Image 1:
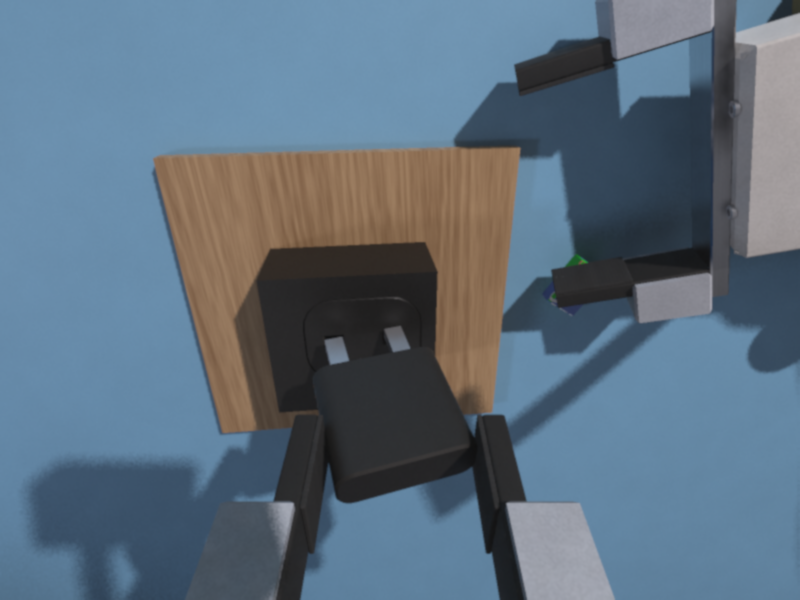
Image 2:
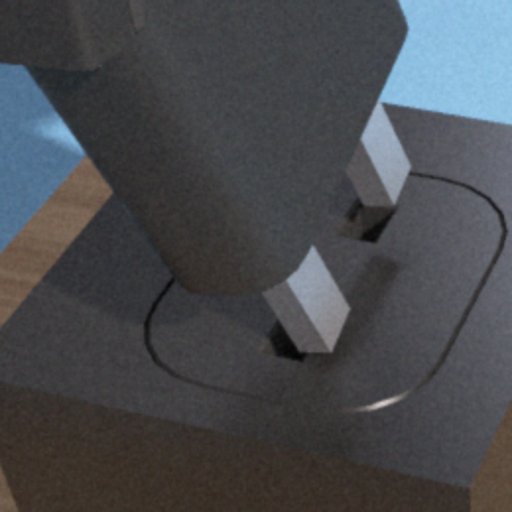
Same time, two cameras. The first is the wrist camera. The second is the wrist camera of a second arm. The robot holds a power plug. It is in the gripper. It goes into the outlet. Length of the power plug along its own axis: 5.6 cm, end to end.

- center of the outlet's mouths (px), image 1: [363, 339]
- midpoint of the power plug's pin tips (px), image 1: [363, 335]
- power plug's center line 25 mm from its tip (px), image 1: [380, 388]
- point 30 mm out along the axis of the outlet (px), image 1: [366, 390]
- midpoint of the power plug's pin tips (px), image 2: [358, 258]
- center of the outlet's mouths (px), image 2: [331, 275]
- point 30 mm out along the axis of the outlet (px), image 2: [298, 38]
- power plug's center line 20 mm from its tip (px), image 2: [285, 125]
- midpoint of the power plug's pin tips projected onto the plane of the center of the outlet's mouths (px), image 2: [361, 280]
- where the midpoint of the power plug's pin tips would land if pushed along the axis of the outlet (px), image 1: [363, 331]

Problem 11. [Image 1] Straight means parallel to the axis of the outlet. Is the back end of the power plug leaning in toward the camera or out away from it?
away

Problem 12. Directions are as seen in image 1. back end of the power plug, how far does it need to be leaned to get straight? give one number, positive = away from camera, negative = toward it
-14°

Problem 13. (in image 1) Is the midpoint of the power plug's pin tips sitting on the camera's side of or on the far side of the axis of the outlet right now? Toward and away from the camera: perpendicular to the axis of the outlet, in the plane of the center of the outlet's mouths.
camera's side

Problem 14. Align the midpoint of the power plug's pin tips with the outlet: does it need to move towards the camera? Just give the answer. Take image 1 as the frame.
no

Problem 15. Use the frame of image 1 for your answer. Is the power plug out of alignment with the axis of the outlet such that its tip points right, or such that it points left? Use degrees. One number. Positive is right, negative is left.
-11

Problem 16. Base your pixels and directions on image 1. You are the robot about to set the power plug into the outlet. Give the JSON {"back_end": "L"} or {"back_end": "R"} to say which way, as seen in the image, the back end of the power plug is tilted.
{"back_end": "R"}

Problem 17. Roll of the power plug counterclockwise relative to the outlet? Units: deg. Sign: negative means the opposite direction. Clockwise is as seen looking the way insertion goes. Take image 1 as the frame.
0

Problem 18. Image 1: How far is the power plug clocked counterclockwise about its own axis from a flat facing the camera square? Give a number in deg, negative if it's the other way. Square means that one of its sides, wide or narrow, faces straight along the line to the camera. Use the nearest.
-12

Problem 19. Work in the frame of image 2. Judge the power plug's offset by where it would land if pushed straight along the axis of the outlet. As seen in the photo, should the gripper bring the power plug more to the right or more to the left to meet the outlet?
It should bring it more to the left.

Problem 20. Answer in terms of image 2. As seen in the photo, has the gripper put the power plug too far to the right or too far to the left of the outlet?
It has put it too far to the right.
